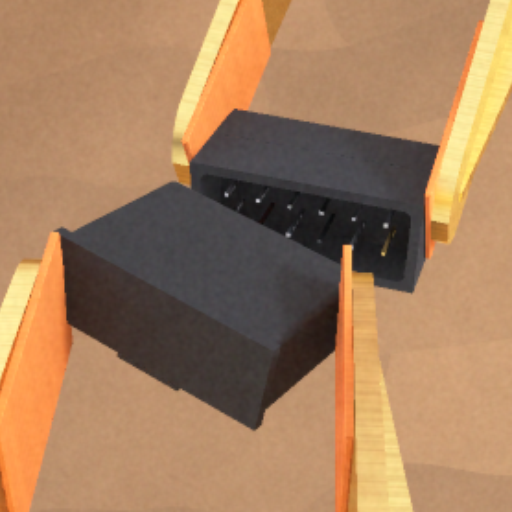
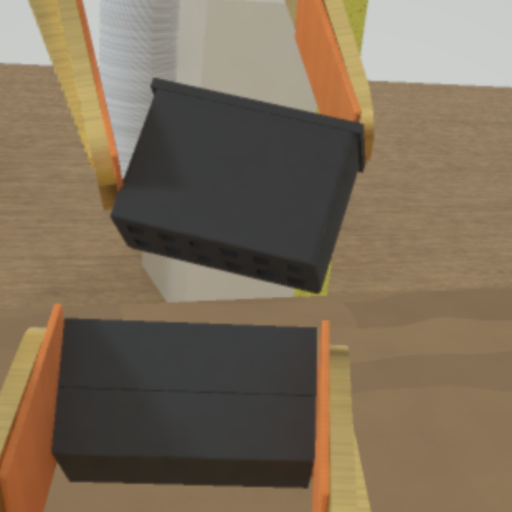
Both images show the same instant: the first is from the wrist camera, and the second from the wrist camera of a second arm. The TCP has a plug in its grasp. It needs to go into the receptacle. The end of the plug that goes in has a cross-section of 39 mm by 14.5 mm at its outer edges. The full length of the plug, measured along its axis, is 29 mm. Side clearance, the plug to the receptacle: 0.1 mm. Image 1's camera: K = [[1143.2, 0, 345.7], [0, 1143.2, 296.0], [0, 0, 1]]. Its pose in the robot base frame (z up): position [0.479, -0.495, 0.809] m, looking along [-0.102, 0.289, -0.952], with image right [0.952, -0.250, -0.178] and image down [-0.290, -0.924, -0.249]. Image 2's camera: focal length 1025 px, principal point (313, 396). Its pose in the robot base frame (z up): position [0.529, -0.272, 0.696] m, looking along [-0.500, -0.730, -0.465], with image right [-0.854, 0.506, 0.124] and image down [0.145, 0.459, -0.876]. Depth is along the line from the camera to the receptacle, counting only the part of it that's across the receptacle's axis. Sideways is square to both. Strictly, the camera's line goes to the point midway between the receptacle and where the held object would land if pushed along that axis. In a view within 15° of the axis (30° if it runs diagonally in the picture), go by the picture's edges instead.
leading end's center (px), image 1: (256, 261)
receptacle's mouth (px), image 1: (302, 228)
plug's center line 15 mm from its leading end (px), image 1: (205, 295)
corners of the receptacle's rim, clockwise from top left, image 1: (200, 172), (412, 213), (403, 283), (200, 242)
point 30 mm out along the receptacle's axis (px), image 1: (250, 319)
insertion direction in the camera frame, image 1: [0.25, -0.54, 0.81]
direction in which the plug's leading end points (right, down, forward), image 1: [0.48, -0.39, 0.79]
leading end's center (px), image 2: (216, 256)
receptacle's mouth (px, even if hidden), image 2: (193, 342)
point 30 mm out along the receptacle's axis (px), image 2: (201, 195)
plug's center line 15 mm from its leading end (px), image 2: (240, 184)
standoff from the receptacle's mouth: 16.4 mm
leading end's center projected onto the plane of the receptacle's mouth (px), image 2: (212, 339)
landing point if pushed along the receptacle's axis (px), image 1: (284, 214)
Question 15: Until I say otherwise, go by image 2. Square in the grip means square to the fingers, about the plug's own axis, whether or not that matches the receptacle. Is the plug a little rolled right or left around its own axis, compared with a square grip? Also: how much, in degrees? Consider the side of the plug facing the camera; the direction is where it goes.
11° left
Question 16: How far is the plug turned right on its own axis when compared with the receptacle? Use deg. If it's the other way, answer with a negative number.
-8
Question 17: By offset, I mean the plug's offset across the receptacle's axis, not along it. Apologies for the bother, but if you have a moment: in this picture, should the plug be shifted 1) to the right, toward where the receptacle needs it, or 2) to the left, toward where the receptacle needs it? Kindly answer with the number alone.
2
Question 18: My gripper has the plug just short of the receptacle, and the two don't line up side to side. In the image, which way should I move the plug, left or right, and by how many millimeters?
Left, 3.3 mm
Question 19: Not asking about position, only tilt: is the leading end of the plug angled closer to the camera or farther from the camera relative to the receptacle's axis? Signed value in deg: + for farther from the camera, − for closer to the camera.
6
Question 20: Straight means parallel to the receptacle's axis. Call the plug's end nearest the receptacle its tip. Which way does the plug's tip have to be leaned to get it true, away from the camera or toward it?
Toward
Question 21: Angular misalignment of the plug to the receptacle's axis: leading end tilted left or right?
left
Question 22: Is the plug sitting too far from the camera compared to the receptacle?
No
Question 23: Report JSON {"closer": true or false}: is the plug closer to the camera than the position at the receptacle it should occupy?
{"closer": true}
